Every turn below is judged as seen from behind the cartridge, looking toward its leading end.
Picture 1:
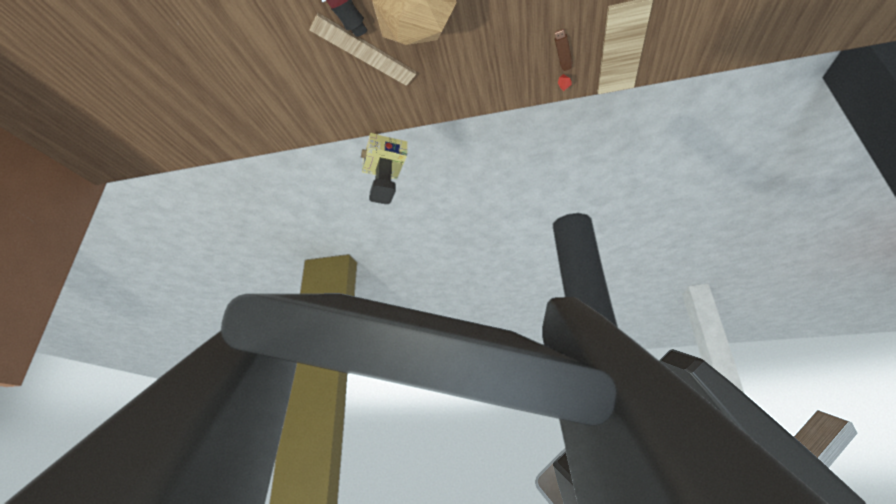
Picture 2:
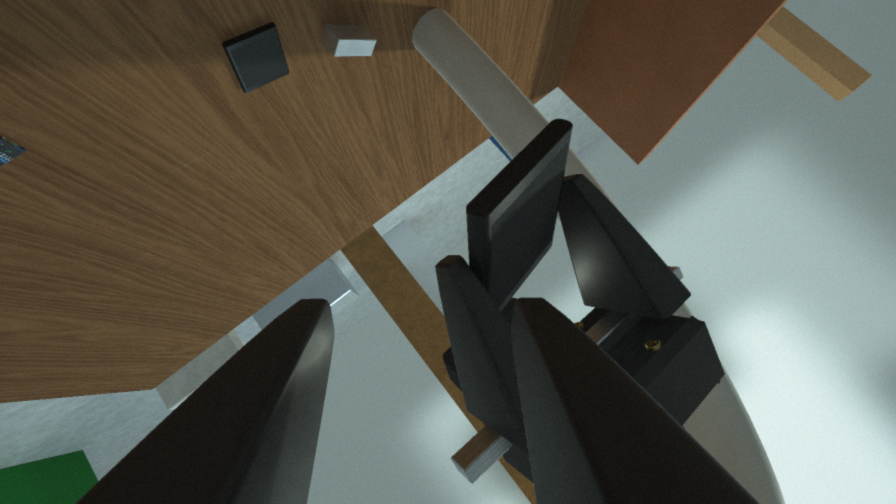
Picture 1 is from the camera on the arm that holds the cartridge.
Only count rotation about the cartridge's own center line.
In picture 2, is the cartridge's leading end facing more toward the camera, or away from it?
toward
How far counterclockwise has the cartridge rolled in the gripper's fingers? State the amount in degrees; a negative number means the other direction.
-13
